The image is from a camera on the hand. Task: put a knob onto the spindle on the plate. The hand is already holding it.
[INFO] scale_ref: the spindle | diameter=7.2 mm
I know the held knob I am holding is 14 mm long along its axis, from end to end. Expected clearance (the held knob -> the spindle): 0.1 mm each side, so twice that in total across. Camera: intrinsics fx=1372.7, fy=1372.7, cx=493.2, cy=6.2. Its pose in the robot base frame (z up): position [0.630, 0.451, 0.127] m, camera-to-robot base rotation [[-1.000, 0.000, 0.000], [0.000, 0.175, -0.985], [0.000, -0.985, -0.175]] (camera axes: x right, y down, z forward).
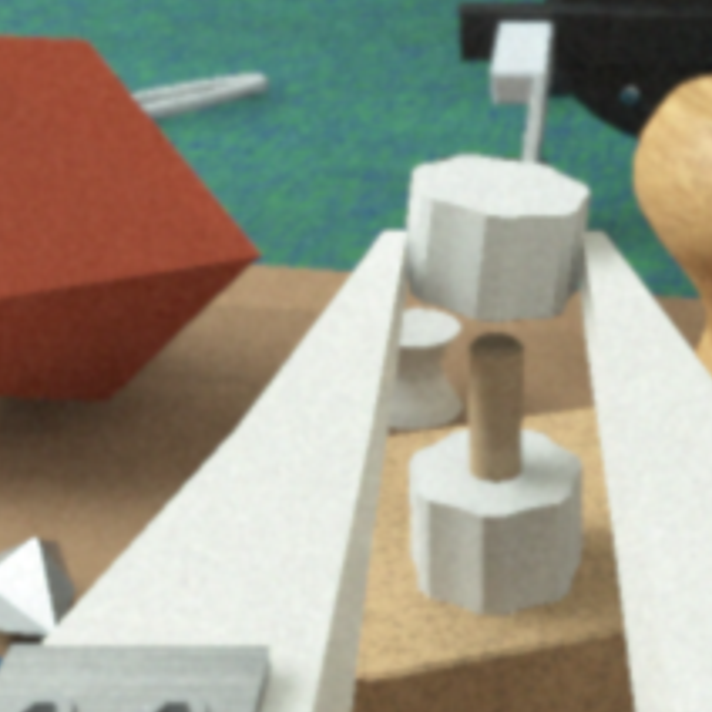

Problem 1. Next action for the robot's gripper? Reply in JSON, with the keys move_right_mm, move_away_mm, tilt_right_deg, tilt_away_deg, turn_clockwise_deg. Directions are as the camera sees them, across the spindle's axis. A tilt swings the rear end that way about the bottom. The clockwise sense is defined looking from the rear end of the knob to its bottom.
{"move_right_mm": 0.8, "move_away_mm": -2.0, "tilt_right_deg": -6, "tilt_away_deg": 1, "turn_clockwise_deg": 0}
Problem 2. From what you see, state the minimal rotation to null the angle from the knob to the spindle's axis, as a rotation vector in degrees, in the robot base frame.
[1, 6, 0]
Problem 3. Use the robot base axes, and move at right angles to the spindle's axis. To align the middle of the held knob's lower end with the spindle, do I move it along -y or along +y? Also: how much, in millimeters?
+y, 2.0 mm
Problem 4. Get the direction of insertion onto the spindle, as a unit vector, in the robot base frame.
[0.00, 0.00, -1.00]
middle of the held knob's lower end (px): (489, 286)
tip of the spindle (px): (495, 340)
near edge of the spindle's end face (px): (495, 349)
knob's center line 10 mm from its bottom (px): (497, 214)
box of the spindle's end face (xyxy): [474, 332, 516, 349]
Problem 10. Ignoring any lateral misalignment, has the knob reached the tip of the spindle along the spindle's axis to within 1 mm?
no
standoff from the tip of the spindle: 6.7 mm
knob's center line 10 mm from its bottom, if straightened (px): (489, 213)
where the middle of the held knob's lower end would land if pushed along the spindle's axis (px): (489, 334)
